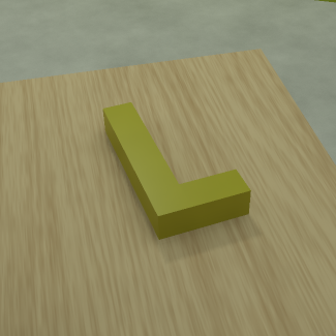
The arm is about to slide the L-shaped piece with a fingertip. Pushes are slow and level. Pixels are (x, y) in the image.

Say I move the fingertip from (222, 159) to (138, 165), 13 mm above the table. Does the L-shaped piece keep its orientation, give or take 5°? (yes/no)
no
